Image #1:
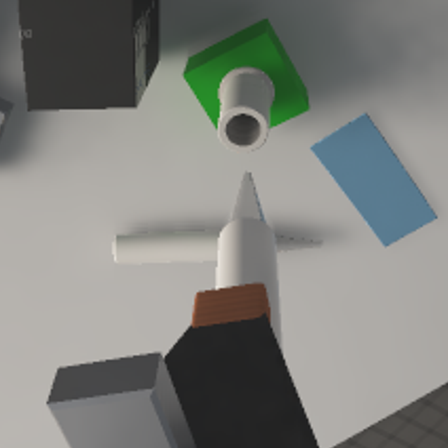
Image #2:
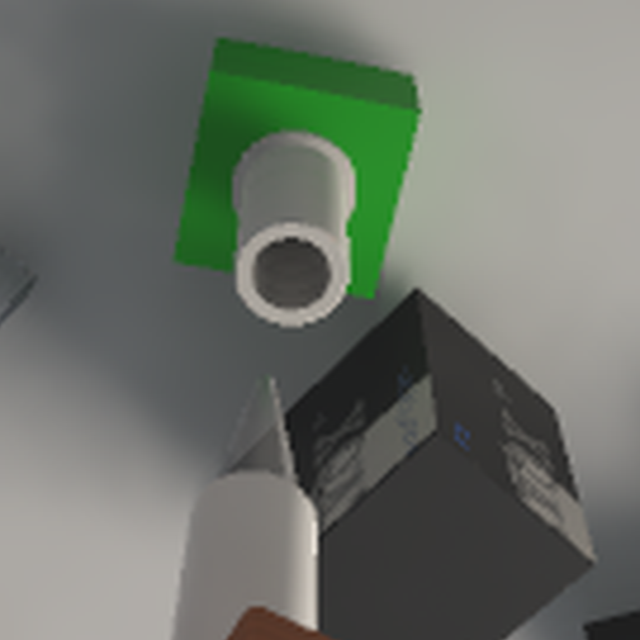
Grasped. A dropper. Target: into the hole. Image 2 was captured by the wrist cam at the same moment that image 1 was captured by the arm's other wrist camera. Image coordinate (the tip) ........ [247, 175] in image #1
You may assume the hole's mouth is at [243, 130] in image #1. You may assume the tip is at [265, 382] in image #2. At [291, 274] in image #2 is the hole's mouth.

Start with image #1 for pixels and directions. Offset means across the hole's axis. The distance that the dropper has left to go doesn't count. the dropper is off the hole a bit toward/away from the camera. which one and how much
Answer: toward, 1.7 mm
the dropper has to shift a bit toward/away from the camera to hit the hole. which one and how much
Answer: away, 1.7 mm
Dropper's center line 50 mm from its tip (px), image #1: [247, 266]
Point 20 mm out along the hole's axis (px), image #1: [241, 153]
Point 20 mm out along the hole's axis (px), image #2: [289, 326]
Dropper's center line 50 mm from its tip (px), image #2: [248, 578]
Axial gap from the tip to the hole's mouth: 39.8 mm
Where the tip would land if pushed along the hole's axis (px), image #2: [272, 270]
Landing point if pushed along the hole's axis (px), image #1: [250, 126]
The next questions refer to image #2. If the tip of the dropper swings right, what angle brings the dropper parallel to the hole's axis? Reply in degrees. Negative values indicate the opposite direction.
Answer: -1
